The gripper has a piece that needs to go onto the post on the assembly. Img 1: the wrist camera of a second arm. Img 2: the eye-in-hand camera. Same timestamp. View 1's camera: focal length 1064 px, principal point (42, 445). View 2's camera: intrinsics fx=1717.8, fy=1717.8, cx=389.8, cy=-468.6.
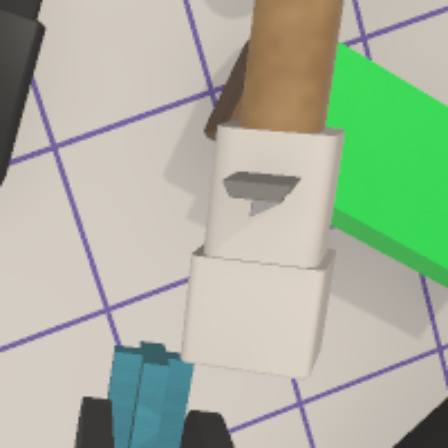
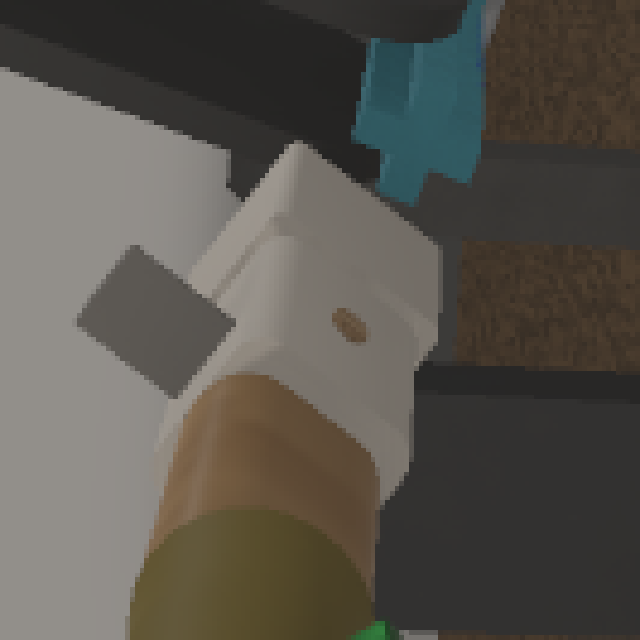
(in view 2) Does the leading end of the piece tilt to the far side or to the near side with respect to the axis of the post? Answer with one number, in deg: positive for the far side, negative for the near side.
3
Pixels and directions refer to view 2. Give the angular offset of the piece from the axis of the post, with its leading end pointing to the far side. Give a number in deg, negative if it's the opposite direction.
3
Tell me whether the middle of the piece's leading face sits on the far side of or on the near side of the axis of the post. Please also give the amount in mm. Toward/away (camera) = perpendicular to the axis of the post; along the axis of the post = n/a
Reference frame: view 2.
10 mm to the far side
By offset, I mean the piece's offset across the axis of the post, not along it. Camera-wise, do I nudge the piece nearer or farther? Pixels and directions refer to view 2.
nearer
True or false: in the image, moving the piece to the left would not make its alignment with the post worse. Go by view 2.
False
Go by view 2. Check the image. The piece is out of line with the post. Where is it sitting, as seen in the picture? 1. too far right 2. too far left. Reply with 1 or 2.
2
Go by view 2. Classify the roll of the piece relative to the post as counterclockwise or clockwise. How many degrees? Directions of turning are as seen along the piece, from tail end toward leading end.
17° clockwise
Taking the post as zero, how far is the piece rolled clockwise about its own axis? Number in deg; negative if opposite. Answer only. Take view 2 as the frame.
17
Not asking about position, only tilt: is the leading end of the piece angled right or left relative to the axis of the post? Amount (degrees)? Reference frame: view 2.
1° left
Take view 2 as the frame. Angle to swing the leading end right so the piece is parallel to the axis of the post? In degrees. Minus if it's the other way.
1
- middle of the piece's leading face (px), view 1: (252, 355)
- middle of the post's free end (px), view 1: (154, 353)
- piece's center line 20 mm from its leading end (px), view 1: (275, 182)
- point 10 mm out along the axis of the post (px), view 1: (167, 273)
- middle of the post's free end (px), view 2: (417, 145)
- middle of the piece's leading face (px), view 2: (314, 264)
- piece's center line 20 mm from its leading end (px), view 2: (289, 410)
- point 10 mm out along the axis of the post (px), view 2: (410, 209)
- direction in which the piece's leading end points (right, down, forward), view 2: [0.04, -0.06, 1.00]
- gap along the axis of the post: 2 mm
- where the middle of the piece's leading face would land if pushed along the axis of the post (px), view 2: (317, 247)
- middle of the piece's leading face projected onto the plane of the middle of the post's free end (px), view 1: (248, 374)
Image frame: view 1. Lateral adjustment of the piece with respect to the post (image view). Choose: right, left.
Left
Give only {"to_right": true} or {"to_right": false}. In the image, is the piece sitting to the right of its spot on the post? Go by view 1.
{"to_right": true}
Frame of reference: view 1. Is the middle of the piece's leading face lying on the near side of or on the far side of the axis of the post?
near side
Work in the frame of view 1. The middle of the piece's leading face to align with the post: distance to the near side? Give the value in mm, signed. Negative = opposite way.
-3
